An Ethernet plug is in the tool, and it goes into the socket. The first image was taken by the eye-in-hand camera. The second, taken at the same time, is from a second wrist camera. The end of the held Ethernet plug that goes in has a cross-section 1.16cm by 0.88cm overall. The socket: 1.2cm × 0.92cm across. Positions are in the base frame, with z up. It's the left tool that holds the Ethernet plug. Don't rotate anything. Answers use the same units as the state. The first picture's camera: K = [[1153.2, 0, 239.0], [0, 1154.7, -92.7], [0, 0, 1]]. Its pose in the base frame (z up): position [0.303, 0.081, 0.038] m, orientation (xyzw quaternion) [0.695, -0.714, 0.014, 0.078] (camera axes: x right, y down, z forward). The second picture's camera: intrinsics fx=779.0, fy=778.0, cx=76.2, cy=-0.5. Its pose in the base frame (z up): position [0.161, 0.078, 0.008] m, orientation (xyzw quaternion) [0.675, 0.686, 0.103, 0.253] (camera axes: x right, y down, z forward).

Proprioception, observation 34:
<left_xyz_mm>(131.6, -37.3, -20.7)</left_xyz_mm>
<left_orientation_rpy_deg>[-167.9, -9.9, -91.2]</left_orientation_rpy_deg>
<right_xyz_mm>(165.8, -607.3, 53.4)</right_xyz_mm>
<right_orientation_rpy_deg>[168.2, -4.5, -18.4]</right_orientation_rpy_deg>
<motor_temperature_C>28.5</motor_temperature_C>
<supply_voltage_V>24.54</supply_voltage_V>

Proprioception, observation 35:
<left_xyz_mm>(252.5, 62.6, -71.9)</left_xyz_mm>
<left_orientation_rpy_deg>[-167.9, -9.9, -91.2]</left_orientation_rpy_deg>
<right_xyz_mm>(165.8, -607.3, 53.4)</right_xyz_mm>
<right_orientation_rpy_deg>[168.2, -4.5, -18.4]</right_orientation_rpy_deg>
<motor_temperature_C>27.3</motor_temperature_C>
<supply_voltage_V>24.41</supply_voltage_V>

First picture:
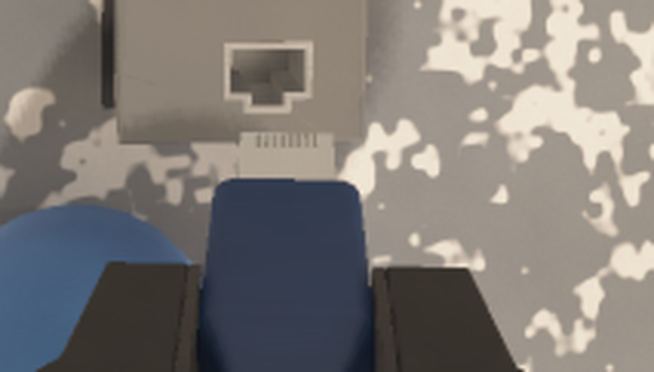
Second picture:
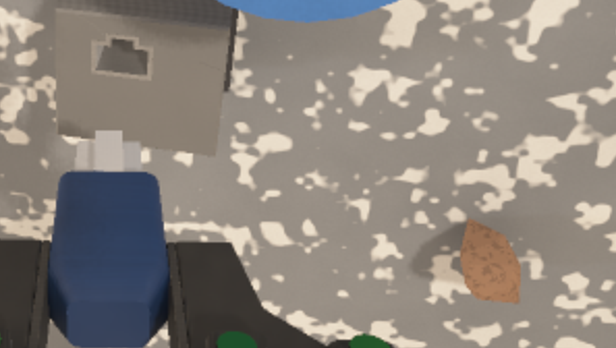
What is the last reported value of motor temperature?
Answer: 27.3 C
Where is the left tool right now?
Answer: (252.5, 62.6, -71.9)
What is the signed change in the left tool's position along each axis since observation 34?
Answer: (120.9, 99.9, -51.2)
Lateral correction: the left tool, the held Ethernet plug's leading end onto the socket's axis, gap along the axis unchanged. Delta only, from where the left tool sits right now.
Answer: (2.4, -3.3, 0.0)
